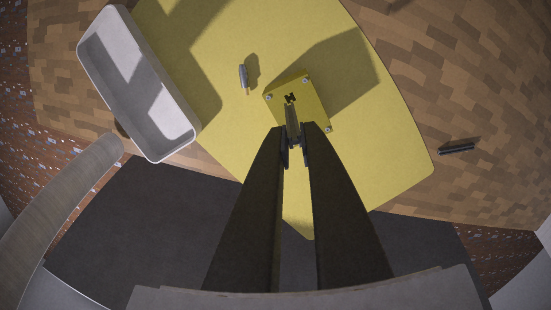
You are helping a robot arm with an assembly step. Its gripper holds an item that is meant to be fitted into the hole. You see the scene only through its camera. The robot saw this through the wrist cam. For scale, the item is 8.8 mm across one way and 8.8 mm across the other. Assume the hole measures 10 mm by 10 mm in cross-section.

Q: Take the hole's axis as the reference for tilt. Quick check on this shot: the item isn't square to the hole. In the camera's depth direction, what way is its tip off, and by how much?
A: Away from the camera, 2.6°
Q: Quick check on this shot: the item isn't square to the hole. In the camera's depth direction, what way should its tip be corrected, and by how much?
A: Toward the camera, 2.6°
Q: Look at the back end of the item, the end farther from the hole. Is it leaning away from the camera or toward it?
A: Toward it
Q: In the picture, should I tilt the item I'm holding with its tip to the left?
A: No
